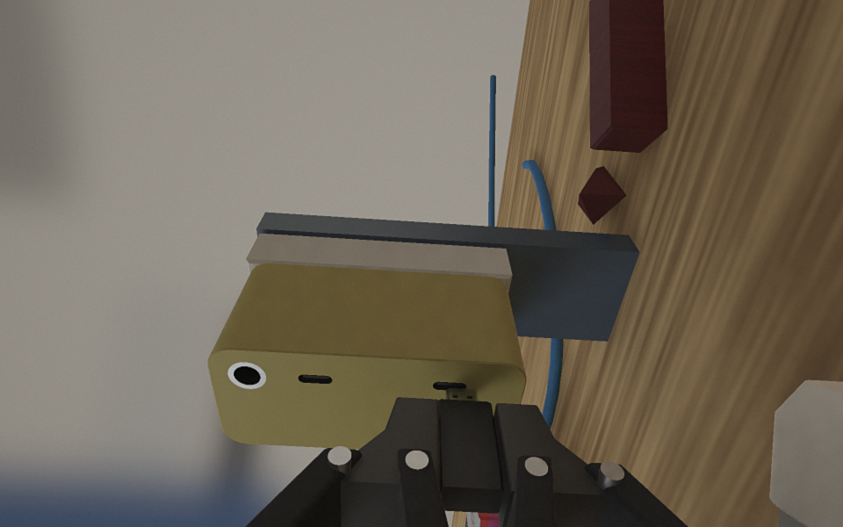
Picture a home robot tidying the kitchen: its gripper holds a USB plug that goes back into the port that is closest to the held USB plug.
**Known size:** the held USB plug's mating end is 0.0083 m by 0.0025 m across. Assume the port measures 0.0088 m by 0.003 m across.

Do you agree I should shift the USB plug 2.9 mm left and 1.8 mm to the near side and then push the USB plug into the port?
No. Tilt the USB plug's tail end 5.3° to the far side, pivoting on its tip. Then make that move, and slide it straight in.
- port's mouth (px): (449, 386)
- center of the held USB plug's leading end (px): (461, 391)
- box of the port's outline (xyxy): [432, 381, 466, 391]
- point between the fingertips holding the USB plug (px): (464, 423)
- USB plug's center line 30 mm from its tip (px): (469, 491)
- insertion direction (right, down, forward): [0.01, -0.56, 0.83]
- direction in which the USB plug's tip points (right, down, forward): [0.01, -0.48, 0.88]

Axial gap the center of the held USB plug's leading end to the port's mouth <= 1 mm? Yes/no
yes
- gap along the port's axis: 0.3 mm
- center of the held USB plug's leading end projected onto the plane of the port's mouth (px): (461, 390)
